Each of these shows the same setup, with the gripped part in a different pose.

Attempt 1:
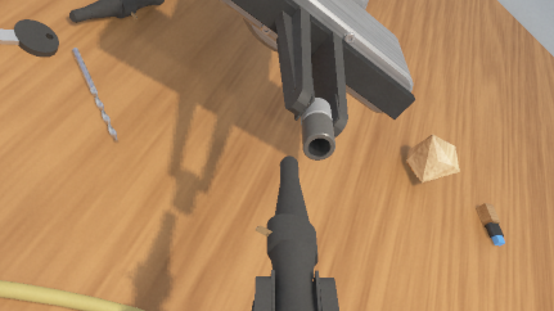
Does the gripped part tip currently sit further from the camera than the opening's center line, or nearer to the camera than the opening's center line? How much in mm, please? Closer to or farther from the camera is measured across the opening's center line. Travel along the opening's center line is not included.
4.4 mm further
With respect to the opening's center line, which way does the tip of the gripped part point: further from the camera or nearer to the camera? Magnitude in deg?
0°
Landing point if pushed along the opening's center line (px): (288, 161)

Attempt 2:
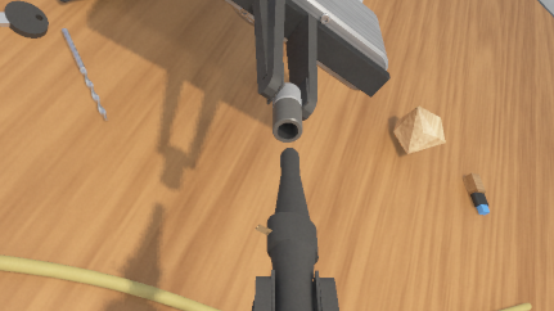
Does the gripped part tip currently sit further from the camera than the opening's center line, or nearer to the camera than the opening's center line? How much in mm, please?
3.4 mm nearer
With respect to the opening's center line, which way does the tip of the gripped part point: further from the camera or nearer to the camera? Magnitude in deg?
0°
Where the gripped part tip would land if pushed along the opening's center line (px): (288, 123)

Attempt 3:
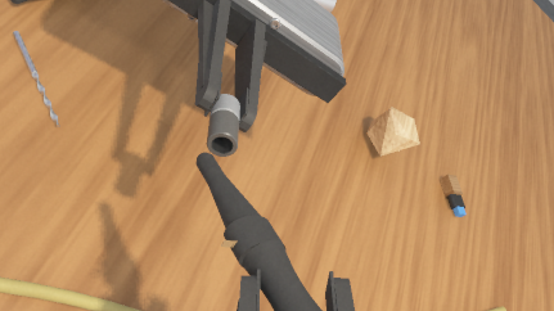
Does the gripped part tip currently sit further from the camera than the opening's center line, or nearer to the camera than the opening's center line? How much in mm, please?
4.4 mm nearer
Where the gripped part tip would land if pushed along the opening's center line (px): (206, 133)

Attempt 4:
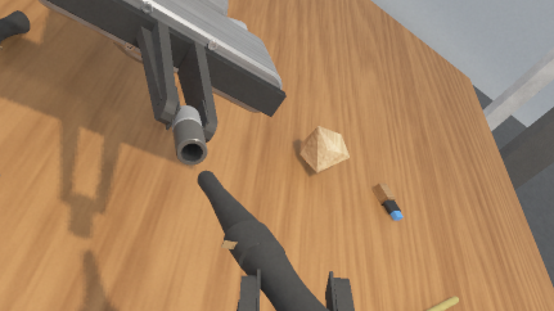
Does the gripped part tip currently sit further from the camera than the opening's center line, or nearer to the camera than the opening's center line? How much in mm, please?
3.9 mm further
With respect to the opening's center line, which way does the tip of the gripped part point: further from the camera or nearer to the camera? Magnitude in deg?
0°
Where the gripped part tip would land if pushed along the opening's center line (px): (200, 160)

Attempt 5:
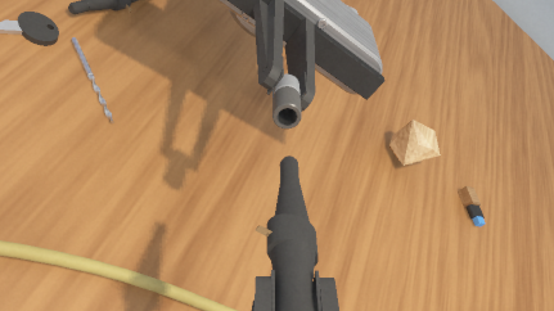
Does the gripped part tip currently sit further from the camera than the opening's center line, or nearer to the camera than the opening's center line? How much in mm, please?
0.0 mm
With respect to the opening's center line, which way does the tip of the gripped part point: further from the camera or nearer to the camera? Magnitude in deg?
0°
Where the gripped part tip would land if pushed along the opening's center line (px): (287, 117)

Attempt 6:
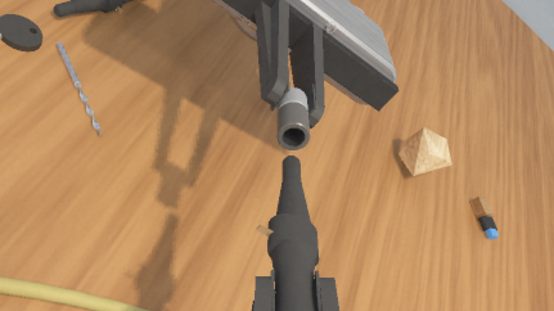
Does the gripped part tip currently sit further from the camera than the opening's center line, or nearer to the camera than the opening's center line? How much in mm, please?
8.4 mm further
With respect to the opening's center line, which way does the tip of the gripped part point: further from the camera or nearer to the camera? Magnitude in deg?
0°
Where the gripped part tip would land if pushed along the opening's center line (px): (290, 157)

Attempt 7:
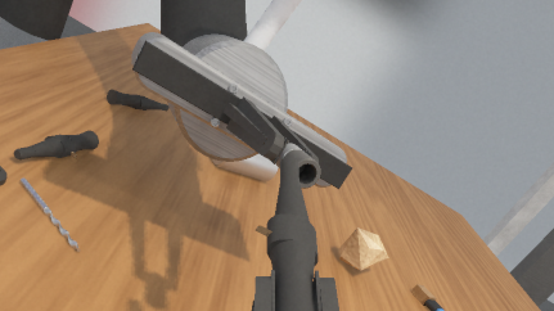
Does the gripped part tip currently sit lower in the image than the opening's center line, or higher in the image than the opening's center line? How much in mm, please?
5.8 mm higher
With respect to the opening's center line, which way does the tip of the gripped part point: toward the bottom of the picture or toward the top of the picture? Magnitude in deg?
21° up
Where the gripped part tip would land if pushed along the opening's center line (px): (287, 160)

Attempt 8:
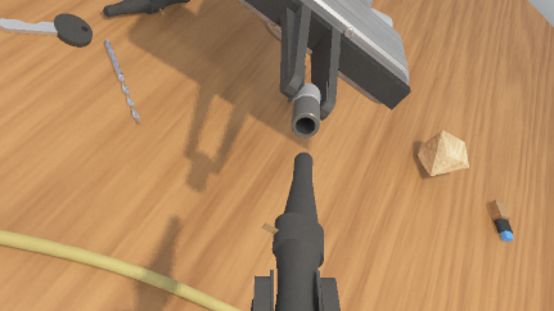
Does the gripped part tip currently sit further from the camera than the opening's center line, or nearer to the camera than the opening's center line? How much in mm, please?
4.9 mm nearer
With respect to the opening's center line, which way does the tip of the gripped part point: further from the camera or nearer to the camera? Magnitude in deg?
2° nearer
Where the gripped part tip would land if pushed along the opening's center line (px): (305, 115)
